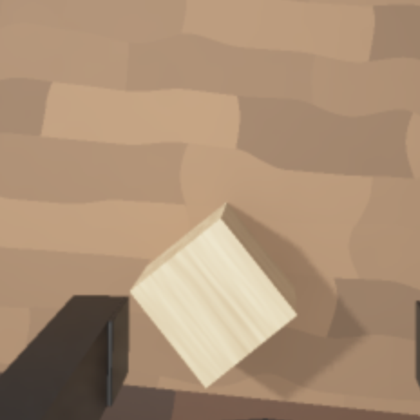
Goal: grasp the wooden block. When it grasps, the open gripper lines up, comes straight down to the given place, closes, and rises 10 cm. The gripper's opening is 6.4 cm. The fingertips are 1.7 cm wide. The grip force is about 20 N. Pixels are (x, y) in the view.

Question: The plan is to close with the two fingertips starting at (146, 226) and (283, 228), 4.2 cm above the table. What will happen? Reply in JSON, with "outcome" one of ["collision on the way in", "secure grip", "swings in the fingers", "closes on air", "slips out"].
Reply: {"outcome": "slips out"}
